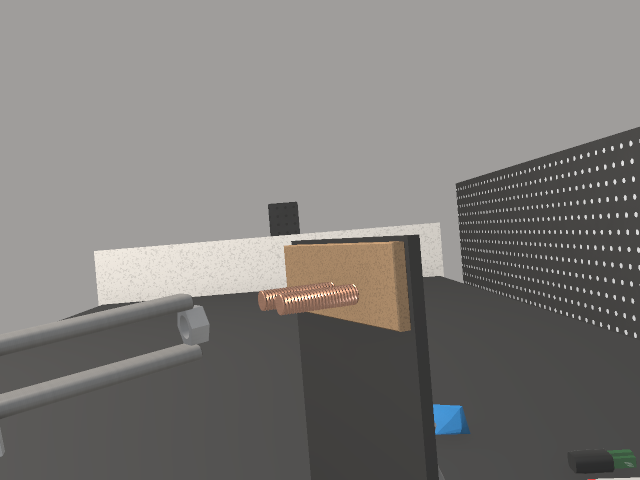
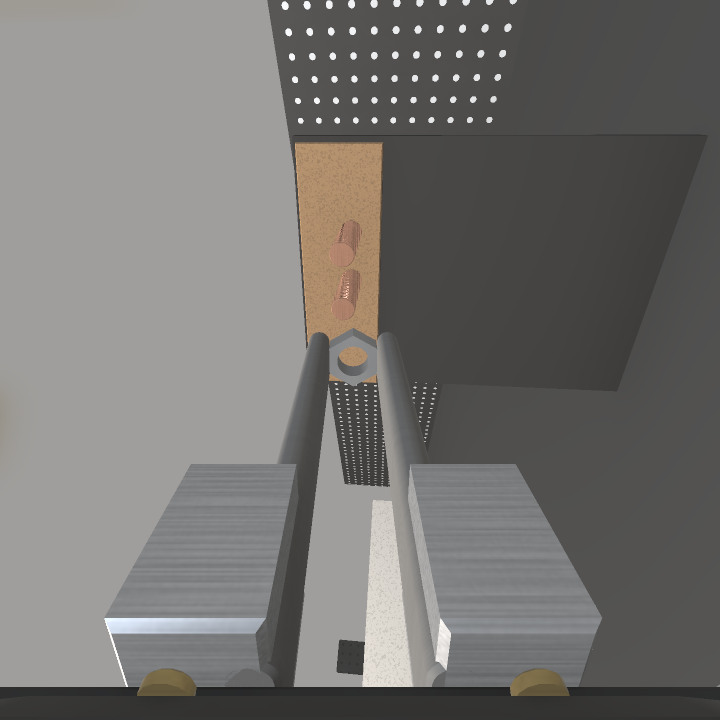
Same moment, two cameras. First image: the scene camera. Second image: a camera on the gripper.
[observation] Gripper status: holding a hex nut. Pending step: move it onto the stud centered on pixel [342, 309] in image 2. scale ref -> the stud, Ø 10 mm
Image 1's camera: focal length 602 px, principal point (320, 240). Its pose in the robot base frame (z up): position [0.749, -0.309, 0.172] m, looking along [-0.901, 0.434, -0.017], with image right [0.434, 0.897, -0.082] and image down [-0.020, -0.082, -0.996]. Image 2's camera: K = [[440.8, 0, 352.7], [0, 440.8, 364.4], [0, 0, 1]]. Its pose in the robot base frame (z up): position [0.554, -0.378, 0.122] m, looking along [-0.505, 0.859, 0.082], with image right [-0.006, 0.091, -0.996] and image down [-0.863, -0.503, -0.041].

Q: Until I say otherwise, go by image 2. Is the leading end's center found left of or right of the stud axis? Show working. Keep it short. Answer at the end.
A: Leading end at (353, 352), stud at (342, 309)
Gap along the axis ≈ 27.7 mm
Pushed straight on, it lands at (359, 319)
Its miss has a component of 18.5 px right
Scale that way ≈ 2.46 px/mm
Offset = 18.5 / 2.46 = 7.5 mm
So: Right
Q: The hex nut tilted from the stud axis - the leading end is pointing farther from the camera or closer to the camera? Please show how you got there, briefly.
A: If it were straight, the hex nut would be seen about 29° from end-on
It's seen about 22° from end-on
Its rear end leans 29 - 22 = 7° closer to the camera, so its leading end points farther from the camera
So: Farther
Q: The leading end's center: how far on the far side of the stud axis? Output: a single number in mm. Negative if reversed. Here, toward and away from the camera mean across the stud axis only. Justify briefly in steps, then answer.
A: Image 2: leading end at (353, 352), stud at (342, 309)
Image 1: leading end at (202, 322), stud at (261, 300)
Let g be the gap along the axis, d the offset away from image 2's camera, and s the offset to the right in image 2
s ≈ 7.5 mm
In image 2 it looks 13.5 mm out along the axis: 0.41 g + 0.91 d - 0.05 s = 13.5
In image 1 it looks 27.8 mm out along the axis: 0.94 g + 0.32 d + 0.11 s = 27.8
Solving: g = 27.8 mm, d = 2.7 mm
So: 2.7
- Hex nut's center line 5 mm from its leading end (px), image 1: (191, 325)
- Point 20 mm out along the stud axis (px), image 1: (219, 306)
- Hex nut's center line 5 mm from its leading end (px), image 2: (353, 357)
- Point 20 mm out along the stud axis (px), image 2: (336, 331)
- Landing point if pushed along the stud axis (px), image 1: (259, 314)
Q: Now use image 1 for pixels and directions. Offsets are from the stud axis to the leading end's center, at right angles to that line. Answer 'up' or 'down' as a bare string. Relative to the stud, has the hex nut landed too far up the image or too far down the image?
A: down
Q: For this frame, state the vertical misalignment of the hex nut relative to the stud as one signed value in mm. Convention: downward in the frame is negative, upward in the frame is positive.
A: -6.1 mm
